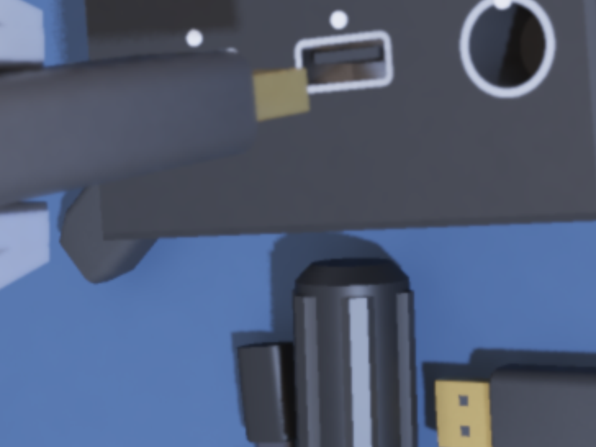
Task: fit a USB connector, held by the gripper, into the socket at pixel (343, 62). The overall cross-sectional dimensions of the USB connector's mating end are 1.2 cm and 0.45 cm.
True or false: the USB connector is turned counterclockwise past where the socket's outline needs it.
False
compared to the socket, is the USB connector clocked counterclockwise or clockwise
clockwise
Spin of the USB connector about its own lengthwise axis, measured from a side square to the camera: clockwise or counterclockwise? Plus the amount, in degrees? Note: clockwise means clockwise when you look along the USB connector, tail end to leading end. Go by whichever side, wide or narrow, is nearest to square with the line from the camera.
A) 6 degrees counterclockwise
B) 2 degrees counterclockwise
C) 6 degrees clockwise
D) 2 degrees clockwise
C
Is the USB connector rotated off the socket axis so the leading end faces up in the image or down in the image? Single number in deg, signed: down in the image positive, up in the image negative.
-5
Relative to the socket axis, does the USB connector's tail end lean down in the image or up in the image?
Down
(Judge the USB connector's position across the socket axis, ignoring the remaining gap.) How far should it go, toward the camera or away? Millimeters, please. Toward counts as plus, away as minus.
-12.1 mm
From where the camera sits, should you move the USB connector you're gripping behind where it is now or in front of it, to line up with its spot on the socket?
Behind
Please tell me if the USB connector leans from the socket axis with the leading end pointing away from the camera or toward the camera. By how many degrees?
Toward, 1 degree
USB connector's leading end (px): [261, 91]
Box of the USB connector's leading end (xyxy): [214, 67, 310, 113]
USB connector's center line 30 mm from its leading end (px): [60, 124]
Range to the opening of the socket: 20.4 cm
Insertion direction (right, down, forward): [0.54, -0.06, 0.84]
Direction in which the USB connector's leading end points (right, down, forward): [0.56, -0.14, 0.82]
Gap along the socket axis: 34.5 mm
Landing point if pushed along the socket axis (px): [426, 85]
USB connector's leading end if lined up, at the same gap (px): [170, 63]
